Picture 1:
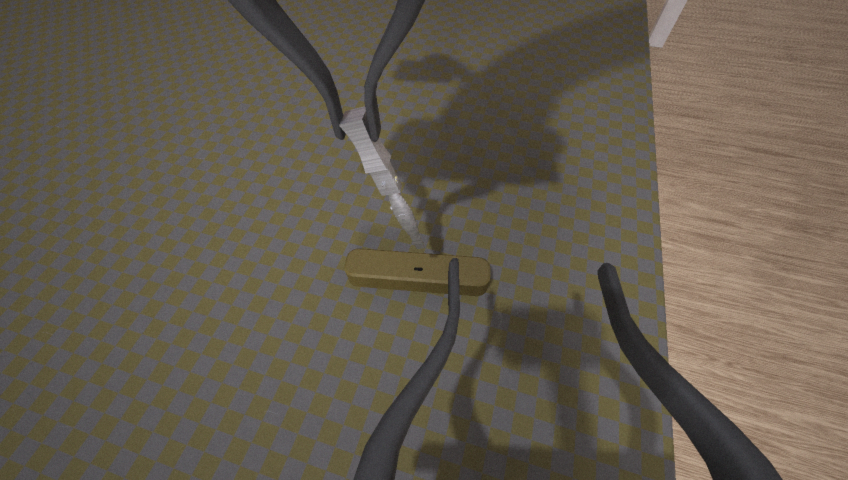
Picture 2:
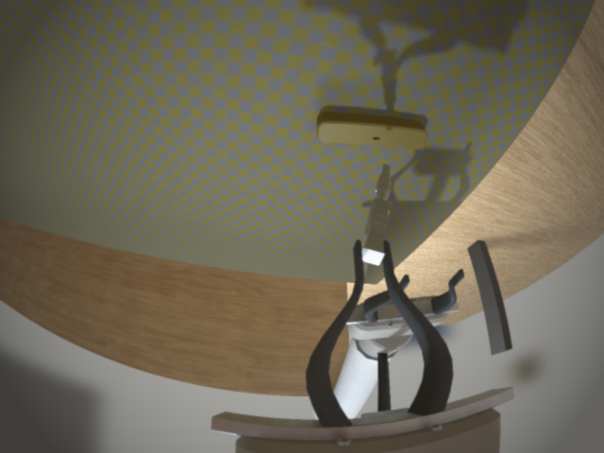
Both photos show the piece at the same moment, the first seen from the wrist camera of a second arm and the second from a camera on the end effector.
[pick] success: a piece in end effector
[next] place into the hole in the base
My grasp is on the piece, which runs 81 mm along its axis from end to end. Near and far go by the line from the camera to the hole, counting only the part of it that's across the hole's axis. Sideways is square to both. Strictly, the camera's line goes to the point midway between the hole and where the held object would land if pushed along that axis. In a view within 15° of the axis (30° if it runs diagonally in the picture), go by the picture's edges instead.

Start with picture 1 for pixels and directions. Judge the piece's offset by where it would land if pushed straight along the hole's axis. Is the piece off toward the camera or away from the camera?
toward the camera
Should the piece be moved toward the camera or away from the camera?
away from the camera
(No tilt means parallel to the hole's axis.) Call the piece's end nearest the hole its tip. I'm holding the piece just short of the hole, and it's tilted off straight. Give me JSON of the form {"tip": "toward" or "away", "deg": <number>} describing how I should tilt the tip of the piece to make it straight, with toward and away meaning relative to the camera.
{"tip": "away", "deg": 10}
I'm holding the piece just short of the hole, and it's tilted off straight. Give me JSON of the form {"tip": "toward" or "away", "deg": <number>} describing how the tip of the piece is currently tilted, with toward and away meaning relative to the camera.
{"tip": "toward", "deg": 10}
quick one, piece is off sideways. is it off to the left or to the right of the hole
to the right
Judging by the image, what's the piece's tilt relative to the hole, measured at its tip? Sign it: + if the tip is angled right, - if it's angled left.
16°
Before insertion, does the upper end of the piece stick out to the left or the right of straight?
left
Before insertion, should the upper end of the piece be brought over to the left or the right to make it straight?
right
